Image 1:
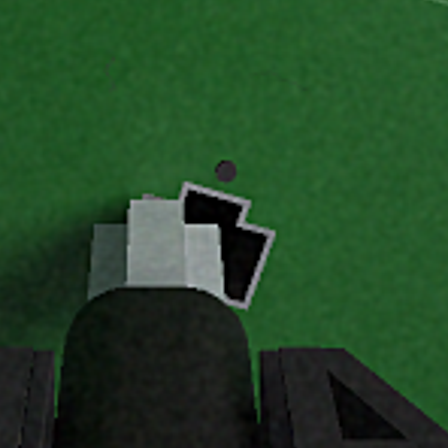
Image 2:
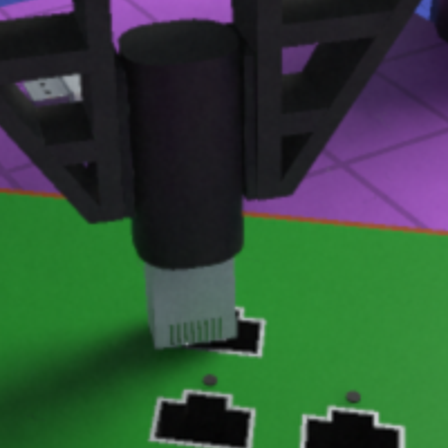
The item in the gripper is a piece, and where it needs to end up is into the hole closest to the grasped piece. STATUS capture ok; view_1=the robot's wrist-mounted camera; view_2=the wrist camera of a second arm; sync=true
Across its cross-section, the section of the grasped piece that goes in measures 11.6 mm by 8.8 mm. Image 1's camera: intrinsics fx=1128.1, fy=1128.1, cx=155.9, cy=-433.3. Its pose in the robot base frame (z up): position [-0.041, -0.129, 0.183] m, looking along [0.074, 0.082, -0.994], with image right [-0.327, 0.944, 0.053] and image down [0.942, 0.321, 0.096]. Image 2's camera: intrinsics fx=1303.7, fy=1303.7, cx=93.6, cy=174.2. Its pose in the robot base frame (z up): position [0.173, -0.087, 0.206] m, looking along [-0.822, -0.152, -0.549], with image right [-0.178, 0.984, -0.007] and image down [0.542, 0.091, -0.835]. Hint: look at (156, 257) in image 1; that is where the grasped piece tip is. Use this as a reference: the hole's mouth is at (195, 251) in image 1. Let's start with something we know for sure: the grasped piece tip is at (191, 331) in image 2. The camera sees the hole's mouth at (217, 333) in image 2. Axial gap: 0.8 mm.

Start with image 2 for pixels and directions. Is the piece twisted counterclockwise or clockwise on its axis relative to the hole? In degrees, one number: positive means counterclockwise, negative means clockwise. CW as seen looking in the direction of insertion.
+19
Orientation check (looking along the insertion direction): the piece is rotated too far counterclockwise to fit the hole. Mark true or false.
True
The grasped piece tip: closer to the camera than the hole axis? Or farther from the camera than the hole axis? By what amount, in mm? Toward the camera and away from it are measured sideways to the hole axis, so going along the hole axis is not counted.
closer, 0.8 mm
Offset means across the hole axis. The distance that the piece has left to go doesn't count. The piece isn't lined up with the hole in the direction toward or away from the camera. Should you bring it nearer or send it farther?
Farther
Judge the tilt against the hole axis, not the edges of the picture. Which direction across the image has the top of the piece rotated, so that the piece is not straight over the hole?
Left
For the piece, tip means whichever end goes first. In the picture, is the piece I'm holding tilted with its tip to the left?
No
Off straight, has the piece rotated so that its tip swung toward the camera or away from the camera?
Toward the camera
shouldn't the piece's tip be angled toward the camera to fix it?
no
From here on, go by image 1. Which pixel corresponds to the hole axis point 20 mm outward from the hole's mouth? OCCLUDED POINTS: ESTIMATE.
(218, 432)
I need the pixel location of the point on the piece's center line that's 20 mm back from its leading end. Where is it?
(156, 417)
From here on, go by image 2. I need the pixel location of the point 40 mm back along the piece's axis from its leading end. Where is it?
(179, 78)
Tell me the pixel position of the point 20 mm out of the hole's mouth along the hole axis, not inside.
(223, 220)
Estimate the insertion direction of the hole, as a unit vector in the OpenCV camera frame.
[0.01, 0.84, 0.55]
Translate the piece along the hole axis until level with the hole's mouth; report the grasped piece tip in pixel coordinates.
(191, 335)
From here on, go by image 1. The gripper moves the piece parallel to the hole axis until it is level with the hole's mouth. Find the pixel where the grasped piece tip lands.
(155, 251)
